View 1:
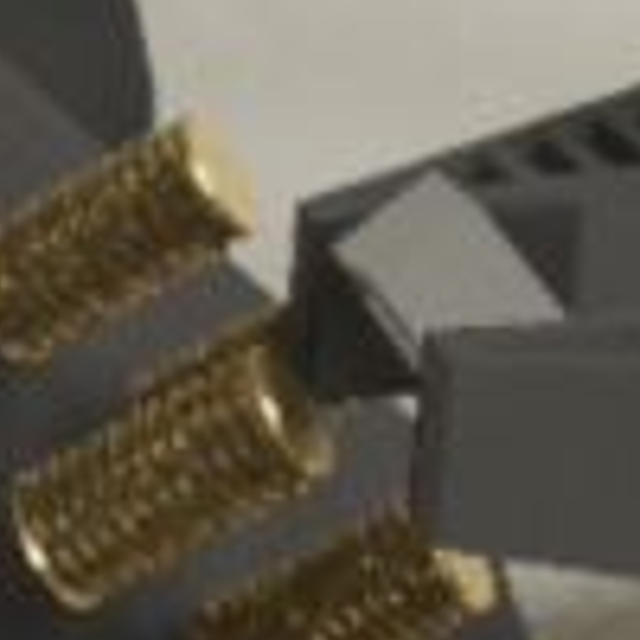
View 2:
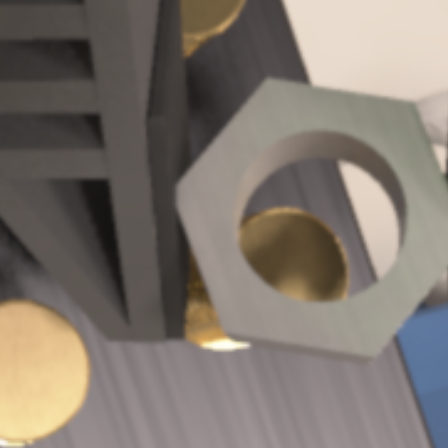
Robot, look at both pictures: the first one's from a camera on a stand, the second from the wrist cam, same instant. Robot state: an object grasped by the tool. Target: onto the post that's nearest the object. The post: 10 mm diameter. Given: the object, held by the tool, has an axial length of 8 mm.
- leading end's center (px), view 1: [417, 361]
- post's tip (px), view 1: [295, 408]
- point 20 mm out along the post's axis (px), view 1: [558, 261]
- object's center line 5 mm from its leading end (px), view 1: [478, 314]
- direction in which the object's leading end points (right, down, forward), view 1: [-0.79, 0.60, -0.10]
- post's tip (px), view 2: [289, 274]
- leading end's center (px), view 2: [318, 236]
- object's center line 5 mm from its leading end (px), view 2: [319, 224]
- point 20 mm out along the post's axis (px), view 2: [404, 252]
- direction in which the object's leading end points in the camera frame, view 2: [0.01, 0.15, 0.99]
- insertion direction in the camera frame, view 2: [-0.34, 0.09, 0.94]
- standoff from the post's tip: 8.2 mm
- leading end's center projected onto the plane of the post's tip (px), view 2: [277, 246]
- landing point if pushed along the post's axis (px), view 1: [310, 420]

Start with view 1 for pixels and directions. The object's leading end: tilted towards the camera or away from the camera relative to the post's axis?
towards

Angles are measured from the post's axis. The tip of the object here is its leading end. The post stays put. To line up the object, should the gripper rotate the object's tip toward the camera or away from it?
Rotate the tip 19° away from the camera.

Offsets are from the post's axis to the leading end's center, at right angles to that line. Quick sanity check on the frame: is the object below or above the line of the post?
Below

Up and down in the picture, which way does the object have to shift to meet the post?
Up

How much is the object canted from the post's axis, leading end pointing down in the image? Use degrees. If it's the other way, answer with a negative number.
9

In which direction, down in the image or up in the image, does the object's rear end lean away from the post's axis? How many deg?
up, 9 deg

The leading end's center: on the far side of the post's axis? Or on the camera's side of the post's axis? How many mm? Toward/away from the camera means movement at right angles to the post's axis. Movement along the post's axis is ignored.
far side, 1.8 mm

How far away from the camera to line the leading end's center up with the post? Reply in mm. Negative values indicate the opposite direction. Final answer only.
-1.8

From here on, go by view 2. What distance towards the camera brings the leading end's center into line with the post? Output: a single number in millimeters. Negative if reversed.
-0.4
